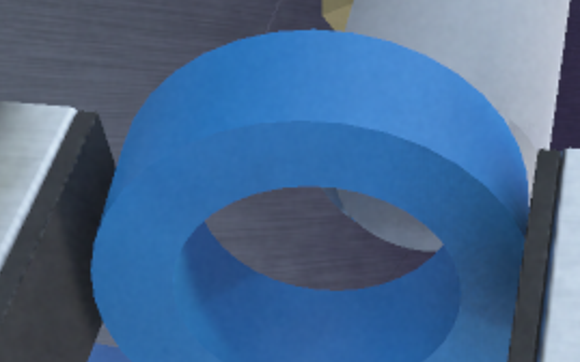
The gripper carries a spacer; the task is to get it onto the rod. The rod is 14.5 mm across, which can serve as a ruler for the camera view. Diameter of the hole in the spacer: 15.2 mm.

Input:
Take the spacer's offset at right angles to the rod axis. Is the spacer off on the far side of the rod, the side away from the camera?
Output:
No
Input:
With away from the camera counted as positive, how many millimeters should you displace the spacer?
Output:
0.7 mm
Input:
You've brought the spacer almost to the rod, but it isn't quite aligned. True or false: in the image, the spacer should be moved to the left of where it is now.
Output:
False
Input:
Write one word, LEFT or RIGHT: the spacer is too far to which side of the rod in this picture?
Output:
LEFT
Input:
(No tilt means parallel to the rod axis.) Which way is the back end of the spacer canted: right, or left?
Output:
It's canted right.
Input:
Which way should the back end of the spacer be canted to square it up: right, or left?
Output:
It should be canted left.
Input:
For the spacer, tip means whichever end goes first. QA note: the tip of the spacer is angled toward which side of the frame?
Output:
Left
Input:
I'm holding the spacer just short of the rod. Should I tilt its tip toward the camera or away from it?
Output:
Toward the camera.
